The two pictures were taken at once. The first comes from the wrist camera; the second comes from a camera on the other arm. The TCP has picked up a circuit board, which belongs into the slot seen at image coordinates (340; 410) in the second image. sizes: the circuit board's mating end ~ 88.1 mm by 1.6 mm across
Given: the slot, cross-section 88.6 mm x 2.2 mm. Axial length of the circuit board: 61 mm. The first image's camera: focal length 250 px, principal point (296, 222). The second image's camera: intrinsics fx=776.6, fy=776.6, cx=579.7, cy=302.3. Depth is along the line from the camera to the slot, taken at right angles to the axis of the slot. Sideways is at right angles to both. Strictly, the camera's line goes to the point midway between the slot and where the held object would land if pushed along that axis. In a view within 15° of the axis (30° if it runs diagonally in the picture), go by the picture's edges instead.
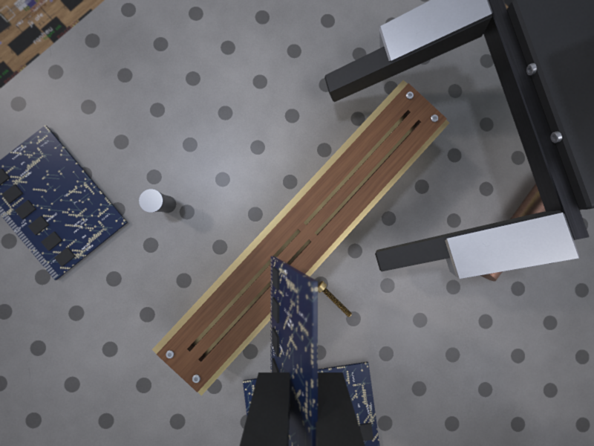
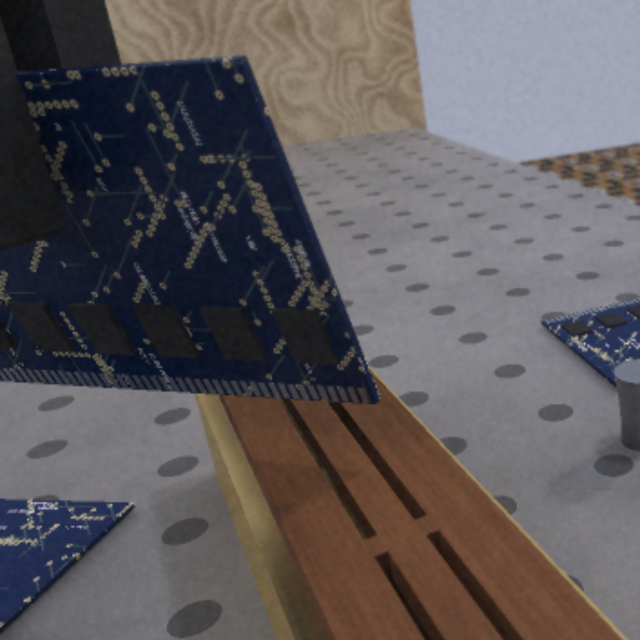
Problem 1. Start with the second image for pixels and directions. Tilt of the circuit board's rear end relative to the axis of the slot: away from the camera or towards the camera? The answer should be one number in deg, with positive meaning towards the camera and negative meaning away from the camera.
11
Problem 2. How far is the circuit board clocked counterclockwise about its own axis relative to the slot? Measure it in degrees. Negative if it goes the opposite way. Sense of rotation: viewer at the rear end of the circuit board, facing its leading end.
43
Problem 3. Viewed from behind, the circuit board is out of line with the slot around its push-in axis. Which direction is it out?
Counterclockwise
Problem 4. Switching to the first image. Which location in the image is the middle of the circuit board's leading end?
(271, 343)
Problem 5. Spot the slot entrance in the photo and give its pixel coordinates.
(244, 289)
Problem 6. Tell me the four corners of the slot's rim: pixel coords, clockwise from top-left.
(295, 231), (298, 233), (191, 349), (189, 346)
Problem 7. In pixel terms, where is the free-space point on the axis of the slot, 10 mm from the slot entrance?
(241, 294)
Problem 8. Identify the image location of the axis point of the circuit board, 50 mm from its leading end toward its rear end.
(302, 415)
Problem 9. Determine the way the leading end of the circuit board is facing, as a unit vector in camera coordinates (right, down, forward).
[-0.28, 0.01, 0.96]
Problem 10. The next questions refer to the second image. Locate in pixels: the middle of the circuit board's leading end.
(172, 389)
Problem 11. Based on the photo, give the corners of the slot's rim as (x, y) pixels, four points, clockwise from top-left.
(286, 346), (294, 343), (423, 510), (411, 515)
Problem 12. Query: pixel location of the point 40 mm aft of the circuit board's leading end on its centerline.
(62, 205)
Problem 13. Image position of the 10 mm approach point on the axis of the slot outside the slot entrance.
(331, 367)
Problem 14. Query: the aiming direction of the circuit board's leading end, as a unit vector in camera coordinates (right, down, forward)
[0.14, 0.81, 0.58]
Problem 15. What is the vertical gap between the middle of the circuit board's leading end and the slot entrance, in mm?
11.5 mm
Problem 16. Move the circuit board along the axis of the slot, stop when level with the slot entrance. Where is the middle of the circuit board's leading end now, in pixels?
(187, 441)
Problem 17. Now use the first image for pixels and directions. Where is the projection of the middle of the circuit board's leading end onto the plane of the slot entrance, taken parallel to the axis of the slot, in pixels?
(273, 334)
